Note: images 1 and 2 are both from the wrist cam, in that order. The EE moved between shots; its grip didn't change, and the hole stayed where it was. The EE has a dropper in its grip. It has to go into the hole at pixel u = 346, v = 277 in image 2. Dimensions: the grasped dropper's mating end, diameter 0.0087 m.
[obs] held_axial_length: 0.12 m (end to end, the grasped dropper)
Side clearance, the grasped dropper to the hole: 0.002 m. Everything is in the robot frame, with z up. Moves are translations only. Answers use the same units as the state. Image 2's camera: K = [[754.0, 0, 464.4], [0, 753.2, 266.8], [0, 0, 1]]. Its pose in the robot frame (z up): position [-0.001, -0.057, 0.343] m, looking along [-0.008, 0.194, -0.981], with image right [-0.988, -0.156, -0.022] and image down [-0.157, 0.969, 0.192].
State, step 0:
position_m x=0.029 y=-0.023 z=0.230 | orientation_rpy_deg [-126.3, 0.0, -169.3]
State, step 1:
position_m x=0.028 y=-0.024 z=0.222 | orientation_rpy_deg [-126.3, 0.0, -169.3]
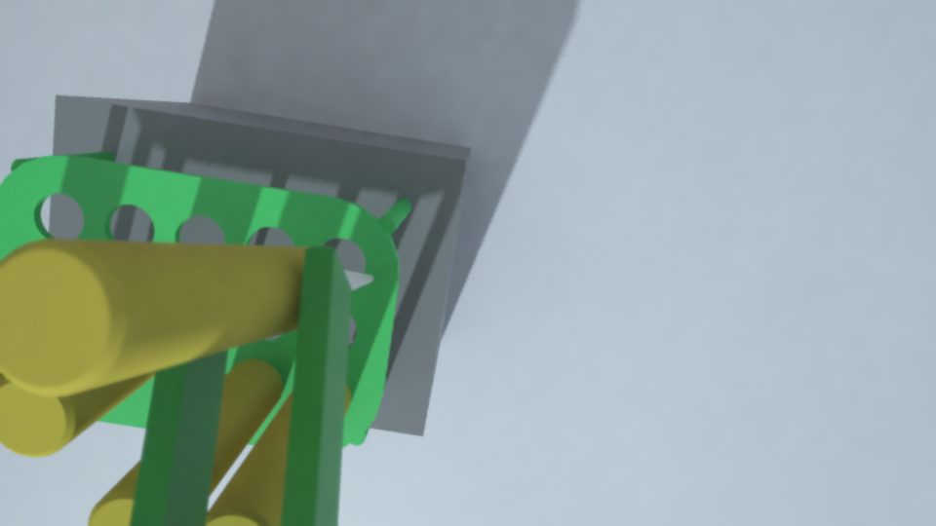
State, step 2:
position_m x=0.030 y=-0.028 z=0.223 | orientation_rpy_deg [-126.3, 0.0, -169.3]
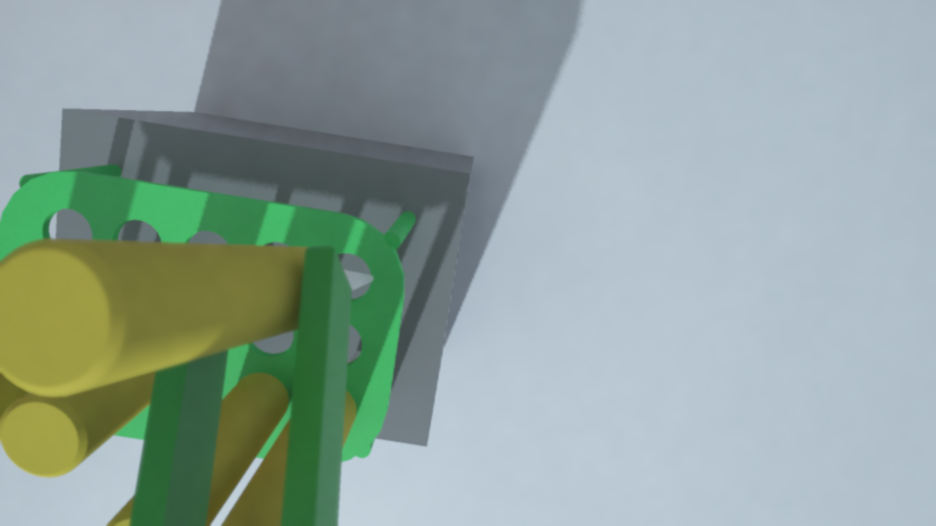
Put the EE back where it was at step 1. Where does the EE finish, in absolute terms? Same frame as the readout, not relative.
x=0.028 y=-0.024 z=0.222
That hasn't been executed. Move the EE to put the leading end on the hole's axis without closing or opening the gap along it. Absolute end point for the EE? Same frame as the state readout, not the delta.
x=0.036 y=-0.027 z=0.223
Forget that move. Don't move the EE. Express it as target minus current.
x=0.000 y=0.000 z=0.000
